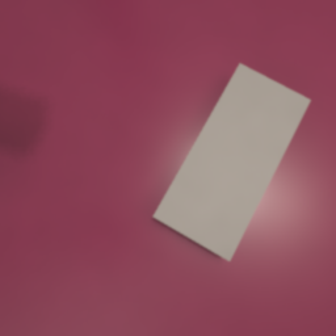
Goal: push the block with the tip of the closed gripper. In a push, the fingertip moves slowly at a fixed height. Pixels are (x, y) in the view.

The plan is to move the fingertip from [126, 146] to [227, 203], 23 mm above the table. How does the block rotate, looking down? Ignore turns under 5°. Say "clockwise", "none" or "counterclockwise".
counterclockwise
